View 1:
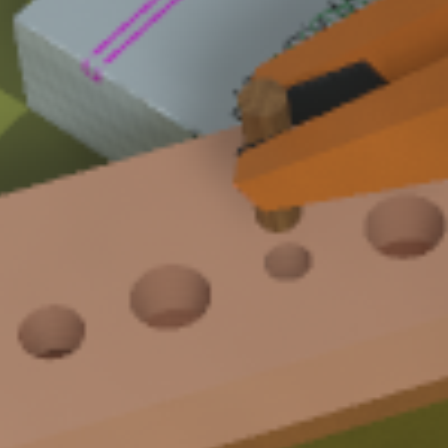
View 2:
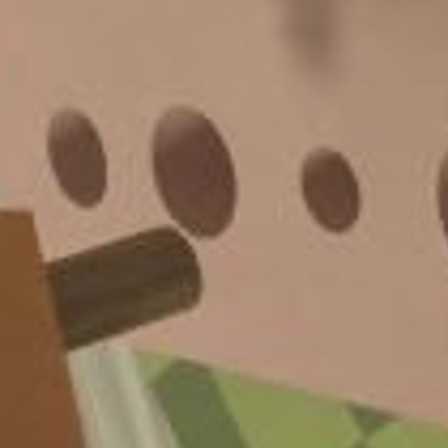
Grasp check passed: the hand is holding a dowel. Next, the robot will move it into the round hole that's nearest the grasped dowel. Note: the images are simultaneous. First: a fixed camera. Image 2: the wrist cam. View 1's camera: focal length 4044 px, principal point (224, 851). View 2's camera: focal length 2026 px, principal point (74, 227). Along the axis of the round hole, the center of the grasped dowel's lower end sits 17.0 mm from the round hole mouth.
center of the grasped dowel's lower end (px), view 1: (278, 213)
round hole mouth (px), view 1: (287, 261)
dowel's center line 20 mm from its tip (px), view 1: (268, 137)
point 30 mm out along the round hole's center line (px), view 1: (276, 145)
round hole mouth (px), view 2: (330, 190)
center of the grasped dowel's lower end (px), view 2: (175, 267)
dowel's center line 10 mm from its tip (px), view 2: (80, 299)
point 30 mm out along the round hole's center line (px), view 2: (56, 272)
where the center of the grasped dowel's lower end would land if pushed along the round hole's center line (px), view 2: (323, 221)
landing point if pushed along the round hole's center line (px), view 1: (284, 277)
